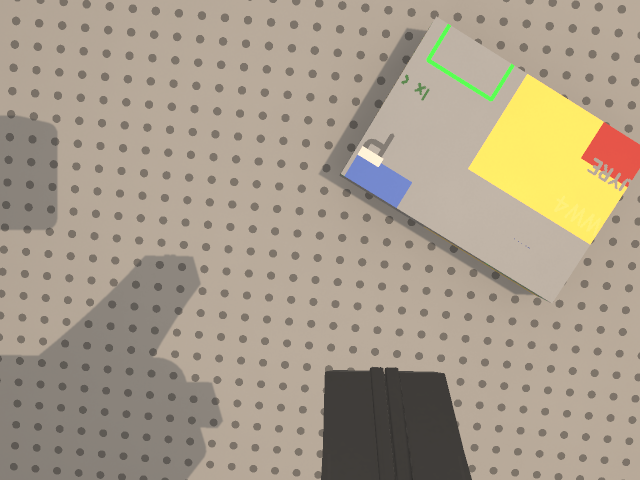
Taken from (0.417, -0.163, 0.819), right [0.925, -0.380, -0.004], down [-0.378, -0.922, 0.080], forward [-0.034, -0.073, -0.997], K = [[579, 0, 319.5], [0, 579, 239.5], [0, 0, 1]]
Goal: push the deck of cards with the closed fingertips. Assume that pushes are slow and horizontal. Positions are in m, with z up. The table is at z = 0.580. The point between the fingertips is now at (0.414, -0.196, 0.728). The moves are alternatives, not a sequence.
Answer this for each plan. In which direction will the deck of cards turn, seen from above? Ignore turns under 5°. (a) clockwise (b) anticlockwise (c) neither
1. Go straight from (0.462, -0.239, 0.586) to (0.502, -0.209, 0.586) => b
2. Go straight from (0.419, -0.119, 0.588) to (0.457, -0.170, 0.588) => b
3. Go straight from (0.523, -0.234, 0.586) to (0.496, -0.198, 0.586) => c
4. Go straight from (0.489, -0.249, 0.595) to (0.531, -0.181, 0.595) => b
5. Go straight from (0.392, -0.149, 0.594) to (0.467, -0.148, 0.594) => a
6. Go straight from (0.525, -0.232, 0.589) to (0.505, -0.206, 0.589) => c
